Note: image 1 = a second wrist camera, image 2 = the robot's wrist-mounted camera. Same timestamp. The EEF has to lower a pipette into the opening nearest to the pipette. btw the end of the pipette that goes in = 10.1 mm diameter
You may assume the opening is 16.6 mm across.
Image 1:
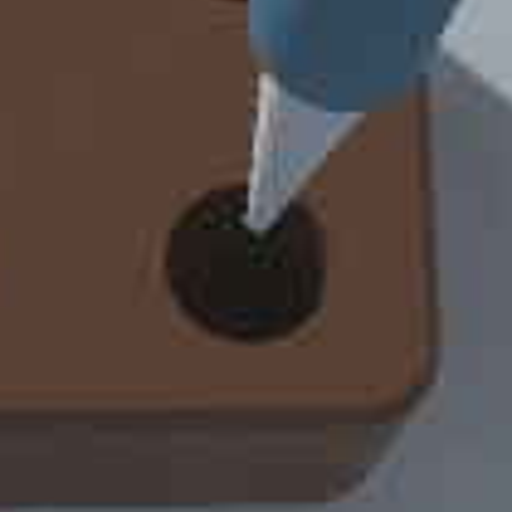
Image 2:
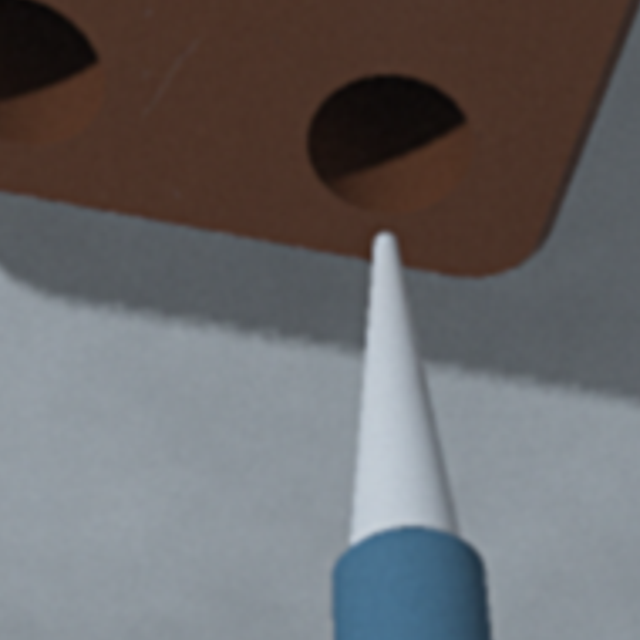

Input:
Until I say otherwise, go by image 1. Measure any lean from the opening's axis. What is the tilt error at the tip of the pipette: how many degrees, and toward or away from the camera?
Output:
2° toward the camera
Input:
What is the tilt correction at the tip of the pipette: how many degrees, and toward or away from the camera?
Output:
2° away from the camera
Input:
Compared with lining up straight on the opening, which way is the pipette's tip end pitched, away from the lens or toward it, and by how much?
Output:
Toward the lens, 2°
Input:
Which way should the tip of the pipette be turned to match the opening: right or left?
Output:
Right
